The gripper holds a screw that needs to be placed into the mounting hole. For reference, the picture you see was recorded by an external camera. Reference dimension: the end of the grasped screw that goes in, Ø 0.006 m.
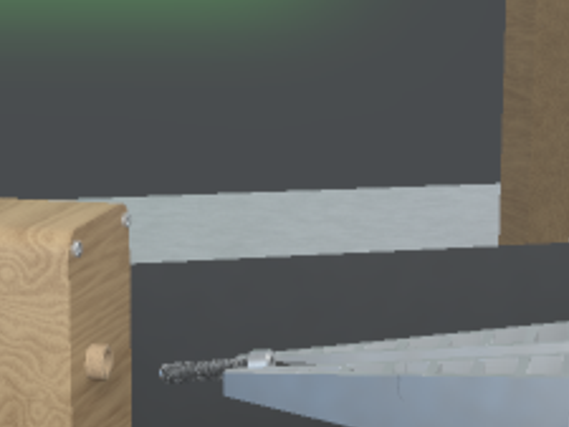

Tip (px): (163, 374)
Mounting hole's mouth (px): (107, 362)
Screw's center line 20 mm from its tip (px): (230, 368)
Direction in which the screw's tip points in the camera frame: [-0.98, 0.09, 0.17]
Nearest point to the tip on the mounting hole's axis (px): (162, 365)
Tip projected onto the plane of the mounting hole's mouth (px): (108, 371)

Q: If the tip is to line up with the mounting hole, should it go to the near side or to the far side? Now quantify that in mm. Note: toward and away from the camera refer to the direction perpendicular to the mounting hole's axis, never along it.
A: Hard to tell from this view: somewhere between 7 mm to the near side and 4 mm to the far side. A closer look or another angle would help.

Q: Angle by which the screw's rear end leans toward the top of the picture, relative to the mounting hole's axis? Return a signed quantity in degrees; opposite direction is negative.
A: 8

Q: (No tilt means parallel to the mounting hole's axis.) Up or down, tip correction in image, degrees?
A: Up 8°
